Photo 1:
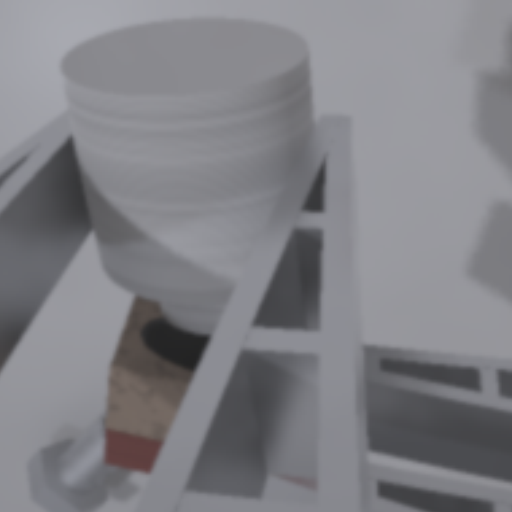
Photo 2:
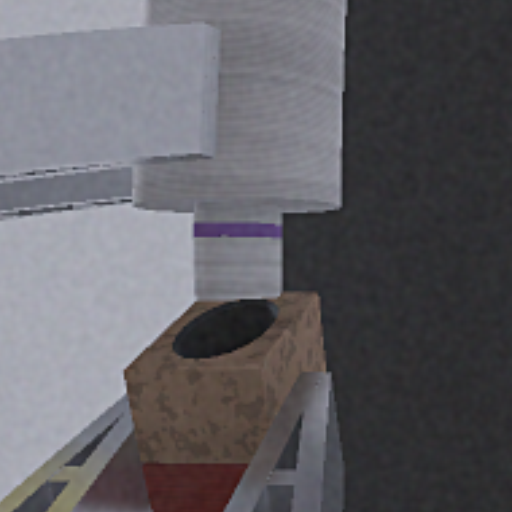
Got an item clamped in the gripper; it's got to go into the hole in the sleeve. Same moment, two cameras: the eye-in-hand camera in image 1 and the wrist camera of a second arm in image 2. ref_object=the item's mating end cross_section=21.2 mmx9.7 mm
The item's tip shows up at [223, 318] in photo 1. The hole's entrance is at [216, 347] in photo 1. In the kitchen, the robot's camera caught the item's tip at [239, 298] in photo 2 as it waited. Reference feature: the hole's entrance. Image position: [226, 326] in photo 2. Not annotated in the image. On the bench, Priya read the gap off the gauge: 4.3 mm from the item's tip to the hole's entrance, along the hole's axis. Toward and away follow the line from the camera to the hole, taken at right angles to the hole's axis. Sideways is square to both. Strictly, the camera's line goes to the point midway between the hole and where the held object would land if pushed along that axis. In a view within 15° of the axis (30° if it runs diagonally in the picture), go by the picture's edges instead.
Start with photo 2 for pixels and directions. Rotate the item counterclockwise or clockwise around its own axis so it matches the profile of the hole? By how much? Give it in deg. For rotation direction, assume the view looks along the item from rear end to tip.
Counterclockwise, 7°
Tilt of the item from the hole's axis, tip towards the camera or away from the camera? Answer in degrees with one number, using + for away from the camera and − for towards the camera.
-15
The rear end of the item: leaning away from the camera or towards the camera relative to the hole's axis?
Away
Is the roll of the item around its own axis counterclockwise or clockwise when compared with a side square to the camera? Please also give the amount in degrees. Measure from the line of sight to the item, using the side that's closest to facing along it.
Clockwise, 27°
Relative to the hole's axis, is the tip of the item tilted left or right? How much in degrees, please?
Left, 7°
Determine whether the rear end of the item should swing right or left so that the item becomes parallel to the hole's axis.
Left
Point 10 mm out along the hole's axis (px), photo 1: [224, 300]
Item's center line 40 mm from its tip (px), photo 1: [187, 94]
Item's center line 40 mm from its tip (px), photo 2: [244, 25]
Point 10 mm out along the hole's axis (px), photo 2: [218, 260]
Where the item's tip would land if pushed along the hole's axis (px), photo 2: [242, 326]
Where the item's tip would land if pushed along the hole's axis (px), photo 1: [220, 337]
